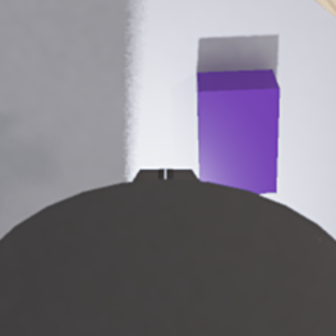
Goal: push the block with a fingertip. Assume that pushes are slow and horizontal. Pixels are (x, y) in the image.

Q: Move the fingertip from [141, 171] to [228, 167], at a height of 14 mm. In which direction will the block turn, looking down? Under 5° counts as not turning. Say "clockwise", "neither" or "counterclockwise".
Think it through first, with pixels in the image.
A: In the image, it goes mostly right.
The center of mass is at [236, 133]. Projected to the push's height, it's at [237, 137].
The push's line passes below the center of mass.
Pushing right, below the center of mass, turns it counterclockwise.
Answer: counterclockwise
